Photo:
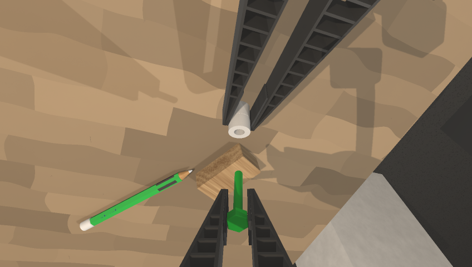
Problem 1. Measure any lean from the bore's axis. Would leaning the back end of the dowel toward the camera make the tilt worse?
Yes
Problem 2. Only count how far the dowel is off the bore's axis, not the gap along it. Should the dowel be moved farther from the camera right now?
No
